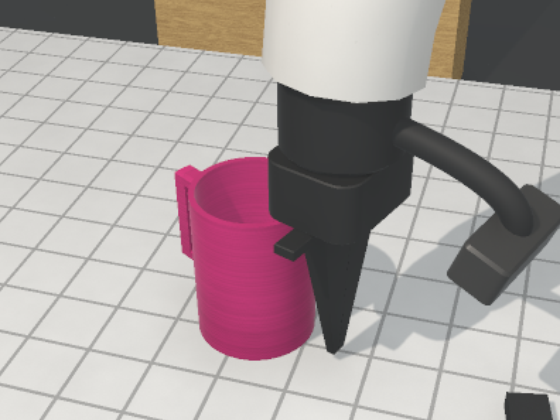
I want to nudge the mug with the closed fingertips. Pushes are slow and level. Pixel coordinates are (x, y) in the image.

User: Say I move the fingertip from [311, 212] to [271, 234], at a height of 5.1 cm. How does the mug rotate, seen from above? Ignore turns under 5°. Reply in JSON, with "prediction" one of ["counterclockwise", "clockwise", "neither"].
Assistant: {"prediction": "neither"}
